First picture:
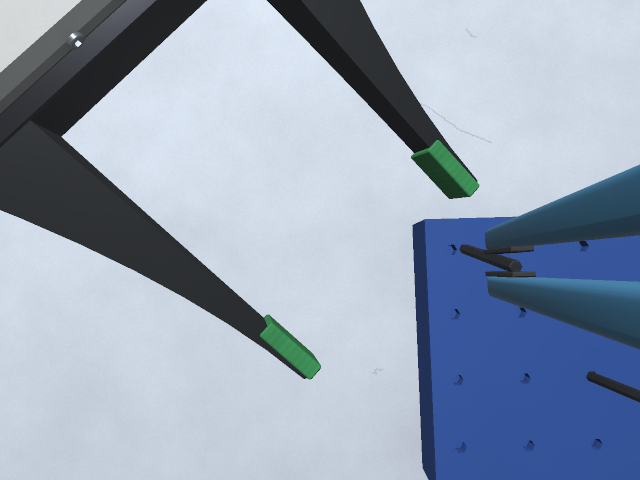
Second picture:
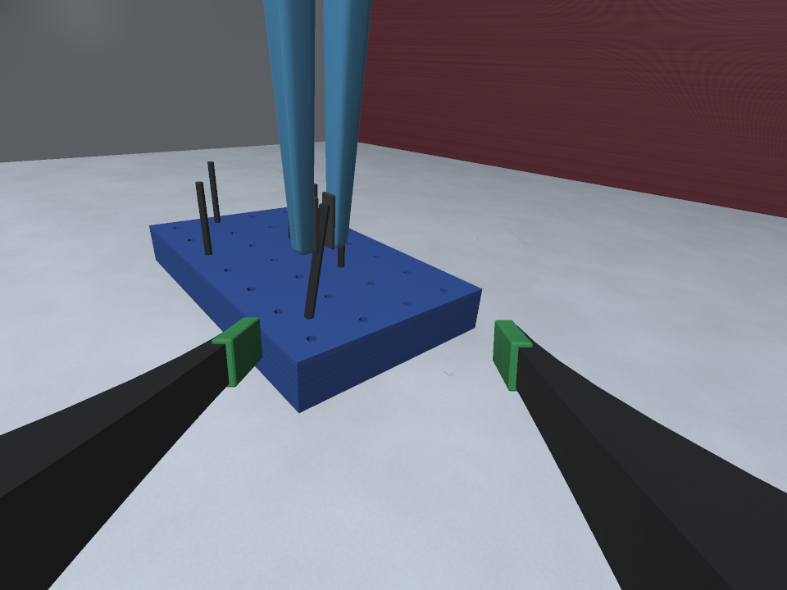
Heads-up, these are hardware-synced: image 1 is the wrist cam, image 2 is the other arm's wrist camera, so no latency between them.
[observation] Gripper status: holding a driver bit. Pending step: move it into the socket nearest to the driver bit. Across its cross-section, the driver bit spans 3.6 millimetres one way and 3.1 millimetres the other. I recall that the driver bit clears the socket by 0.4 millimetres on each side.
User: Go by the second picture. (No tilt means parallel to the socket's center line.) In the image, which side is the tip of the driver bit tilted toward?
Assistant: Left
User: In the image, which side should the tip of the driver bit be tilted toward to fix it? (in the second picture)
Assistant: Right
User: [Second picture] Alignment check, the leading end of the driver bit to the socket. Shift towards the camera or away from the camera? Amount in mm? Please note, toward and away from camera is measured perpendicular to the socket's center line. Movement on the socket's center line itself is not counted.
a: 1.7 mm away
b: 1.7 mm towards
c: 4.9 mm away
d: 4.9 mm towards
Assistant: b
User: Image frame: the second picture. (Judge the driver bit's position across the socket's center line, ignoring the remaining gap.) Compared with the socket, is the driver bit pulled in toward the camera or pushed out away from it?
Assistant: Pushed out
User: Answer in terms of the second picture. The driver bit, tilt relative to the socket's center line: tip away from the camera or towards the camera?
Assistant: Towards
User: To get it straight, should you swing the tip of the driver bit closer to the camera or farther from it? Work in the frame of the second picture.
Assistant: farther
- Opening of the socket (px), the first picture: (451, 249)
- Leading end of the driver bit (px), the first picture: (463, 248)
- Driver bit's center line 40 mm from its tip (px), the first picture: (513, 266)
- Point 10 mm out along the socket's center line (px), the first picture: (459, 248)
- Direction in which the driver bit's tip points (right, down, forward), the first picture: [0.01, -0.10, 1.00]
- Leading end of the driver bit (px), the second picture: (308, 317)
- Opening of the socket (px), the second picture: (312, 338)
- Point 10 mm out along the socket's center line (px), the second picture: (311, 315)
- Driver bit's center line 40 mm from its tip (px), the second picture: (324, 209)
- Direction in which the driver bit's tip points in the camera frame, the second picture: [-0.20, 0.92, 0.35]
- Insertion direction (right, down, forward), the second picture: [-0.07, 0.89, 0.45]
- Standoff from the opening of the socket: 8.1 mm
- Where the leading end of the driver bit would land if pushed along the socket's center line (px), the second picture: (309, 336)
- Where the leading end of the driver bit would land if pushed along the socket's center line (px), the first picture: (456, 249)
